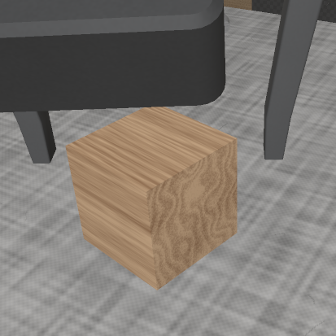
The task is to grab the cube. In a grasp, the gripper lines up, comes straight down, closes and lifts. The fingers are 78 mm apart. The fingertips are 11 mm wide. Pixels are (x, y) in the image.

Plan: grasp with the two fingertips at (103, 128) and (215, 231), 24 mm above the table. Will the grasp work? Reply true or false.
true
